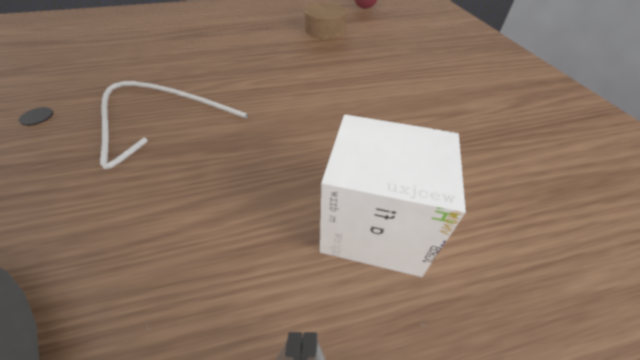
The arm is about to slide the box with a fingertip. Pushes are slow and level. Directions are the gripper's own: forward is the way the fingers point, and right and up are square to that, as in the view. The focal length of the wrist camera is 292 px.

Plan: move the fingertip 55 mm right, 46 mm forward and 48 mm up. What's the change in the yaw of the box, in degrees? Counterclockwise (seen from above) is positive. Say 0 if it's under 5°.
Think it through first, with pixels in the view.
The push goes from (302, 345) to (401, 218).
In the view, it goes mostly up.
The center of mass is at (384, 197). Projected to the push's height, it's at (380, 209).
The push's line passes right of the center of mass.
Pushing up, right of the center of mass, turns it counterclockwise.
Answer: 26

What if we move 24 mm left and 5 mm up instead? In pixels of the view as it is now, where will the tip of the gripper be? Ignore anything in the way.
(246, 334)

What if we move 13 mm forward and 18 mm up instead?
(303, 291)

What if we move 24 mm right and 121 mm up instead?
(362, 64)
